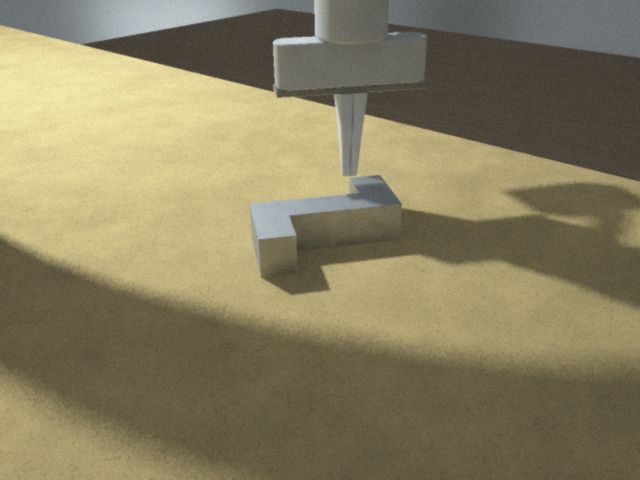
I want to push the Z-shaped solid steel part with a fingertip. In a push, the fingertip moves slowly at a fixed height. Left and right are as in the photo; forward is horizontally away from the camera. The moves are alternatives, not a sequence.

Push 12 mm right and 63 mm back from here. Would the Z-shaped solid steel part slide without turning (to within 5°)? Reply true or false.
false

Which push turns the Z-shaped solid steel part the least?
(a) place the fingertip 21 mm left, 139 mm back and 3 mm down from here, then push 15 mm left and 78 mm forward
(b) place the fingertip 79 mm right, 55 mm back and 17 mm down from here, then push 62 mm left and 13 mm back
(b)

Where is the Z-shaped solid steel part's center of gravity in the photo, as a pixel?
(325, 222)

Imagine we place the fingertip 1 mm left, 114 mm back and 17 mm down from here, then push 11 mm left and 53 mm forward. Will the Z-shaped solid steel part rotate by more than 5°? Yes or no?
Yes

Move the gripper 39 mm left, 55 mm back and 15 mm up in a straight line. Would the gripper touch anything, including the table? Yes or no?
No

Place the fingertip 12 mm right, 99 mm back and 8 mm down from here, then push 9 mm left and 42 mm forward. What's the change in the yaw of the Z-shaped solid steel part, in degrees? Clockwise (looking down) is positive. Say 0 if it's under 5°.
-24

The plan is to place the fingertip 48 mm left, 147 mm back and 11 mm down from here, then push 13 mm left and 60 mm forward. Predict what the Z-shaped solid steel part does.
It slides, and turns clockwise by about 25° (seen from above).

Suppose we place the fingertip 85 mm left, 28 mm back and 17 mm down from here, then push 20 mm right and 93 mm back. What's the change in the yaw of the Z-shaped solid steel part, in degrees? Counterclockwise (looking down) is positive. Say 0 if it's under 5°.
35

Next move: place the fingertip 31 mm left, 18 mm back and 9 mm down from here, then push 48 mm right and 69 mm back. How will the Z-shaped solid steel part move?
It slides, and turns clockwise by about 30° (seen from above).

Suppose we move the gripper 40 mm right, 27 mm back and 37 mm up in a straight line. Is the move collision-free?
Yes.

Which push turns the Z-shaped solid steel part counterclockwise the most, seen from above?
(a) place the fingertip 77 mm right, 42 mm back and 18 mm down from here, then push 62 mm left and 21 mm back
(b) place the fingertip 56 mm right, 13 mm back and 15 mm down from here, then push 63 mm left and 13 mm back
(b)

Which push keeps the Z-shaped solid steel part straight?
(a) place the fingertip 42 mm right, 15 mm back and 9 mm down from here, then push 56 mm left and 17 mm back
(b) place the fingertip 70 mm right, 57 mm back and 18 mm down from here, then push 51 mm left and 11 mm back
(b)

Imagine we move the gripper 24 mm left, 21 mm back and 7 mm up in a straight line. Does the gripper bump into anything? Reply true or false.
false
